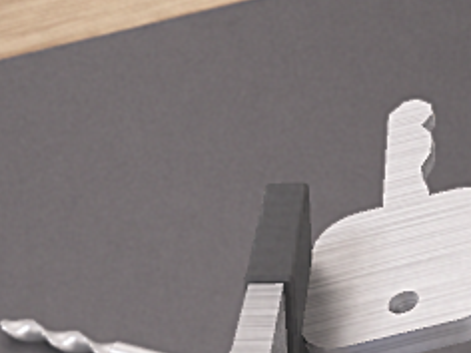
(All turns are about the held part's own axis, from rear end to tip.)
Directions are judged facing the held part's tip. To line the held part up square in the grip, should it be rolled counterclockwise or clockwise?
Counterclockwise

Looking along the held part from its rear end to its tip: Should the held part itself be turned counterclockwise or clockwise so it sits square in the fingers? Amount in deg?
15.6 degrees clockwise

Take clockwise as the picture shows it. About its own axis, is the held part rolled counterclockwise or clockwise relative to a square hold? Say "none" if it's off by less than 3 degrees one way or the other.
Counterclockwise

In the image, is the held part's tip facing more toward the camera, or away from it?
Away

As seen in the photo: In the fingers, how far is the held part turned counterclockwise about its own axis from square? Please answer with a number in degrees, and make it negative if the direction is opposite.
15.6
